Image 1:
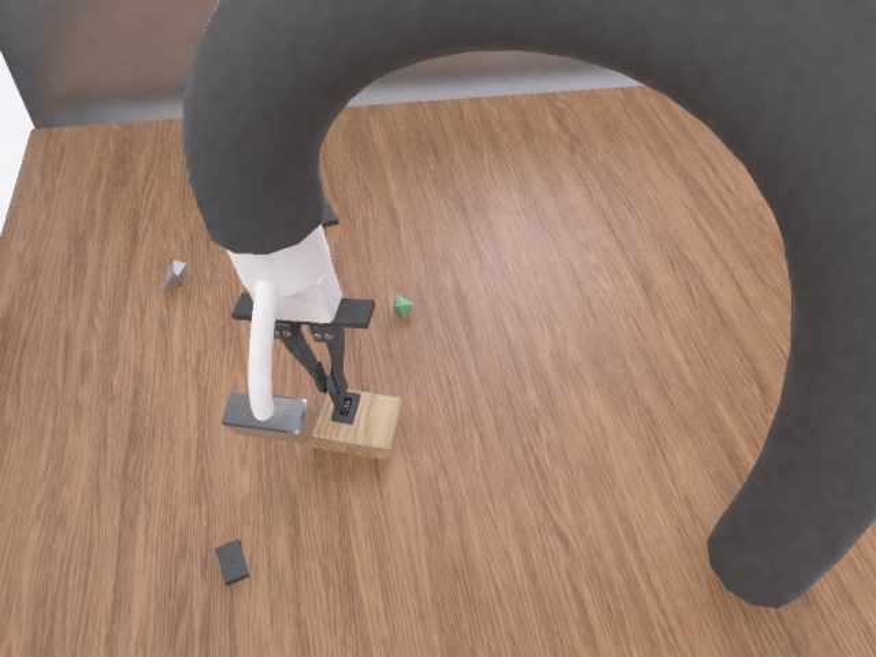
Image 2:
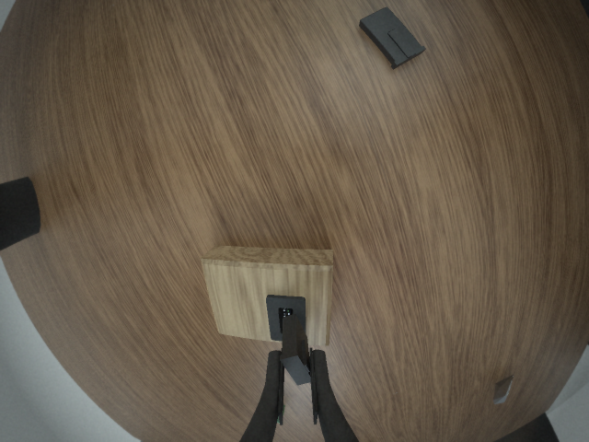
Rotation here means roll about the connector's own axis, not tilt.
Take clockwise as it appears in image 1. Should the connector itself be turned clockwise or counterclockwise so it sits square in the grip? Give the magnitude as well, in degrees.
20° clockwise
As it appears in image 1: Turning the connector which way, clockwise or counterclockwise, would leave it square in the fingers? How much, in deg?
20° clockwise
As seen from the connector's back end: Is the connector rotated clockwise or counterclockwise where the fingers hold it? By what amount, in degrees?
20° counterclockwise
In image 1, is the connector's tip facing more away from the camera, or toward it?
away
